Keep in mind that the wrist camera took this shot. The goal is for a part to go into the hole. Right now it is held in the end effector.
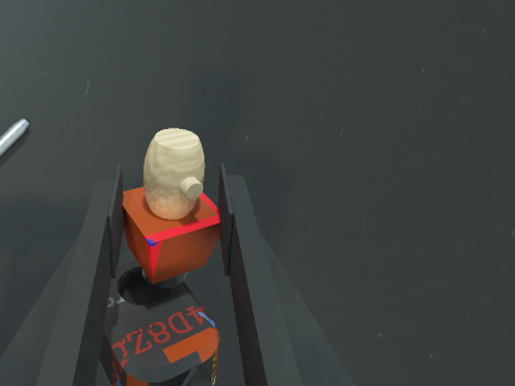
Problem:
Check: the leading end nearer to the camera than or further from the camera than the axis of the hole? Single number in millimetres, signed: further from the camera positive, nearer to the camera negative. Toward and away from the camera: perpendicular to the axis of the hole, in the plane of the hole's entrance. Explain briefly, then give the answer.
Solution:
Leading end at [164, 272], hole at [144, 284]
Gap along the axis ≈ 3.1 mm
Pushed straight in, it lands at [164, 281]
Its miss has a component of 2.3 px further from the camera
Scale that way ≈ 2.82 px/mm
Offset = 2.3 / 2.82 = 0.8 mm
Answer: 0.8

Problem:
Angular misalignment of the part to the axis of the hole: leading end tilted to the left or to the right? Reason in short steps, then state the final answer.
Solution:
Leading end at [164, 272]
30 mm back along its center line: [173, 174]
If it were straight, that would be at [167, 174]
The difference has a component of 6.2 px to the right
At about 4.29 px/mm, that's 6.2 / 4.29 = 1.4 mm
Its rear end leans asin(1.4 / 30) = 3° that way, so its leading end points to the left
Answer: left

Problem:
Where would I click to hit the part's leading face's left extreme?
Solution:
[143, 272]

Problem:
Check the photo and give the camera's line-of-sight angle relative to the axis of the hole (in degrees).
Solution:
46

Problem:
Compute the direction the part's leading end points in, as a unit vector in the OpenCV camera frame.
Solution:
[-0.11, 0.90, 0.42]
